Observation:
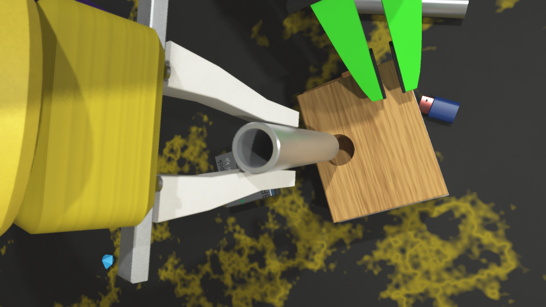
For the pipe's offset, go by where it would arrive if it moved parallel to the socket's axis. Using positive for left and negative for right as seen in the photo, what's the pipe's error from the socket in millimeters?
+4.9 mm
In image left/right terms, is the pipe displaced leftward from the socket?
Yes
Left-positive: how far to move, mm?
-4.9 mm
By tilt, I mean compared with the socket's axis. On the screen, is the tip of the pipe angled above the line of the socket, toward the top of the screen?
Yes
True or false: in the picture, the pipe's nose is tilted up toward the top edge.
True
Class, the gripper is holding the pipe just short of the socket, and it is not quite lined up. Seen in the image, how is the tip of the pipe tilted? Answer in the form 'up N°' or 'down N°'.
up 5°
